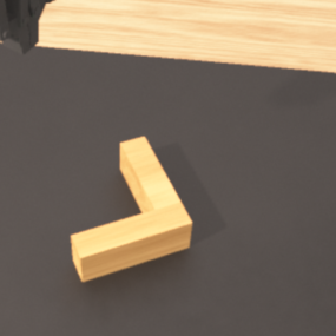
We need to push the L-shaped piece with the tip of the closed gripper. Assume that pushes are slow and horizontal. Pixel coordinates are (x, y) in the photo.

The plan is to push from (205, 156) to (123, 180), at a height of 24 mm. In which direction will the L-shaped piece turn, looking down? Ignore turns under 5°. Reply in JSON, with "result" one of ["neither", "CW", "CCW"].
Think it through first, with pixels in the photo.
In the photo, it goes mostly left.
The center of mass is at (139, 214). Projected to the push's height, it's at (140, 208).
The push's line passes above the center of mass.
Pushing left, above the center of mass, turns it counterclockwise.
Answer: {"result": "CCW"}
